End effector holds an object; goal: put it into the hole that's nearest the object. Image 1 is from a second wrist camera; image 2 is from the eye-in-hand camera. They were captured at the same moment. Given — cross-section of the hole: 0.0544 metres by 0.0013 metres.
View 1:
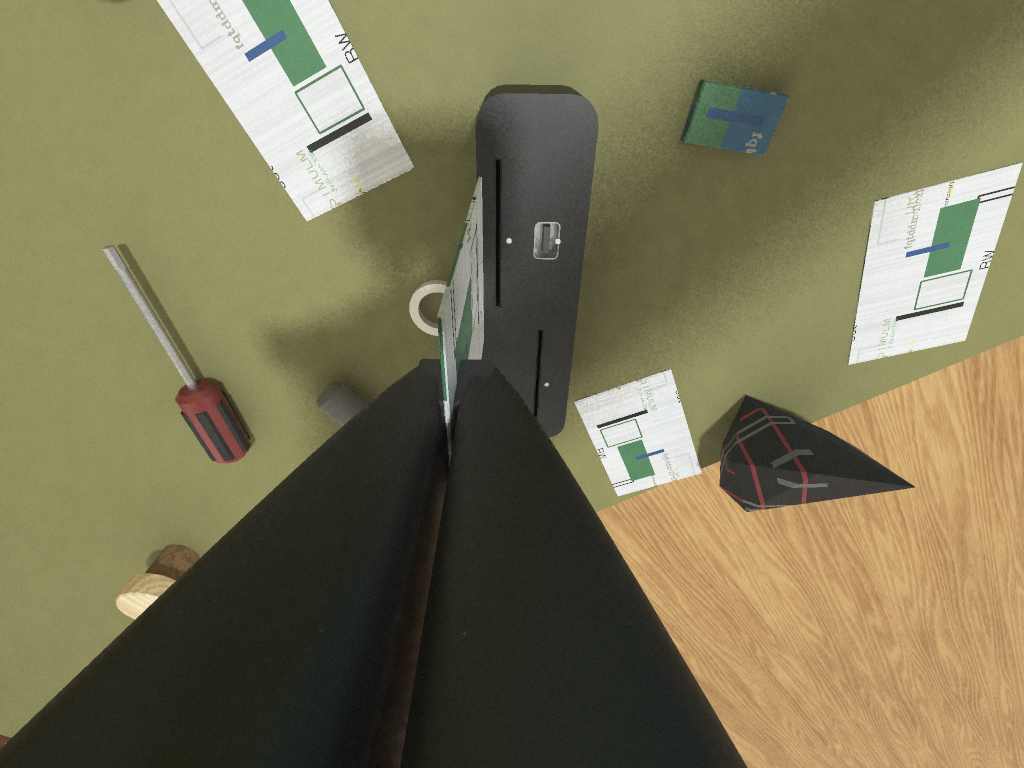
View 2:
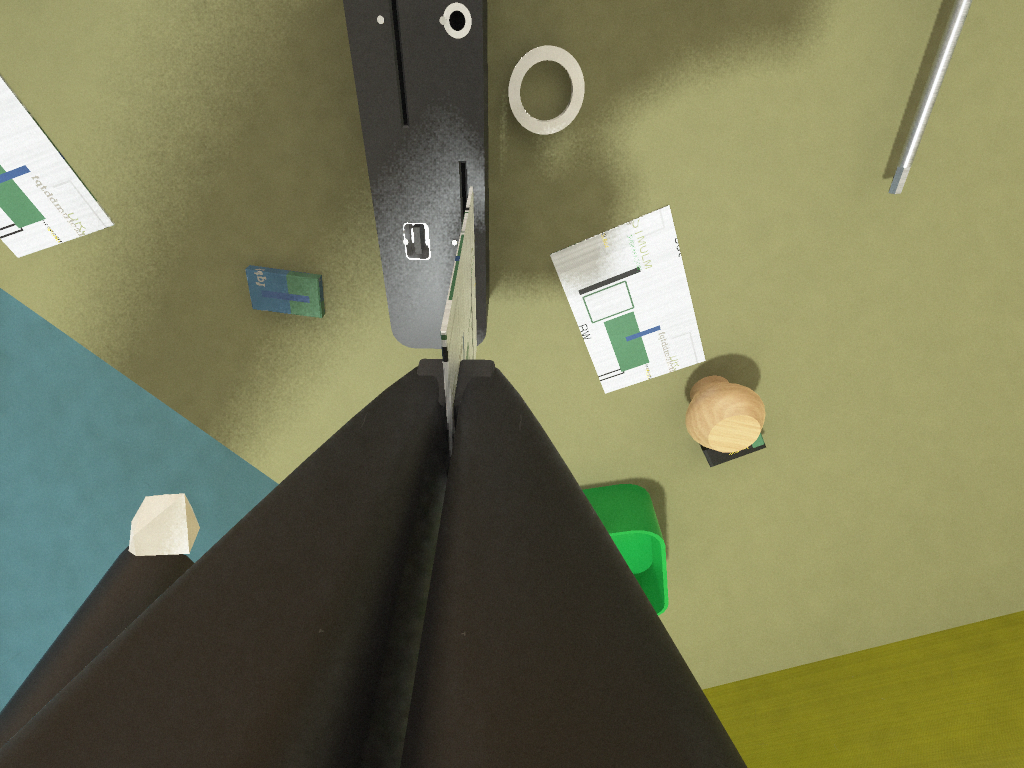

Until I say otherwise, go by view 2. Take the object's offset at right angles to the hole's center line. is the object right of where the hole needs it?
yes
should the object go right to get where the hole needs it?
no
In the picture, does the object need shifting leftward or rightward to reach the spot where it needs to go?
It needs shifting leftward.
